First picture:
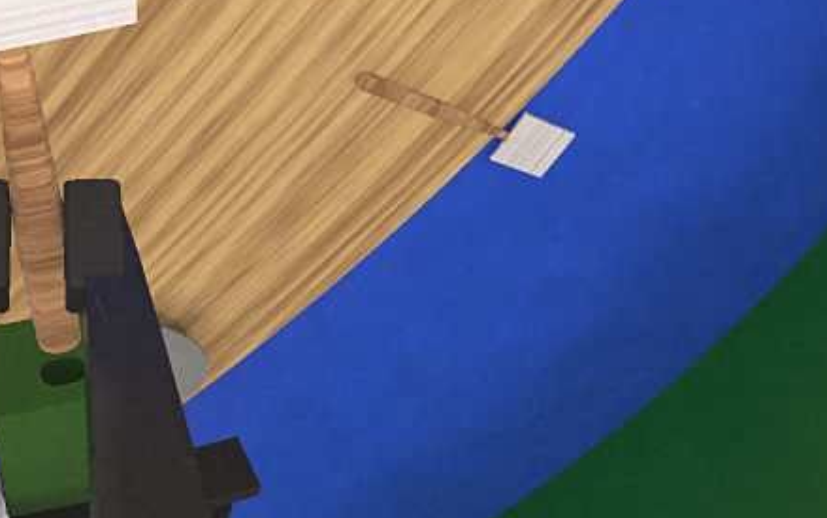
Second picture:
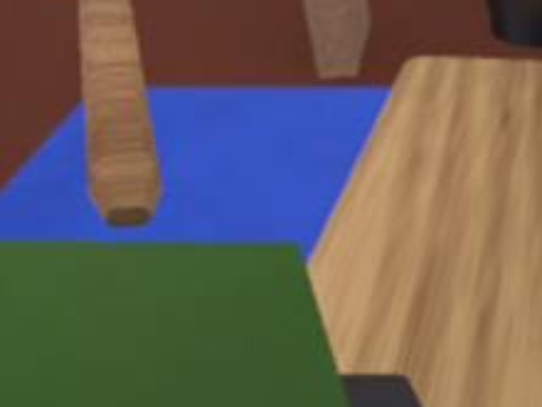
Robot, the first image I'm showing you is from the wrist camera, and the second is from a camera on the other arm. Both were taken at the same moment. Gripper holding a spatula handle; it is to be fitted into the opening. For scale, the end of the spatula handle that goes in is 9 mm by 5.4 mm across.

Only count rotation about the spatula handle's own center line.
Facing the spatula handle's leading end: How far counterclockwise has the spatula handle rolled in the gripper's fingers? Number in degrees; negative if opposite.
-12
